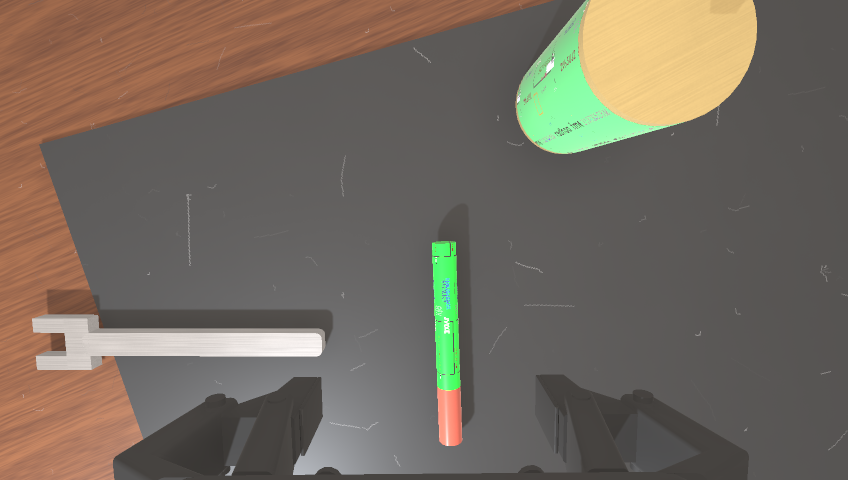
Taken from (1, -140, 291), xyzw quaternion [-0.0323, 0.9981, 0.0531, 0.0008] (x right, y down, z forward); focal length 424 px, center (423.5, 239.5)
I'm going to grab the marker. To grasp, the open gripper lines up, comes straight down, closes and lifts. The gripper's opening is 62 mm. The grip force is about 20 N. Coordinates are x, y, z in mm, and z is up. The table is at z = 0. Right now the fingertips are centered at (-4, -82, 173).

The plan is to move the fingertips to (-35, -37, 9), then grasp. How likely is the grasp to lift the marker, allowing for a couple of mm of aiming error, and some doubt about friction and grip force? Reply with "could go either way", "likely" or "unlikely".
could go either way
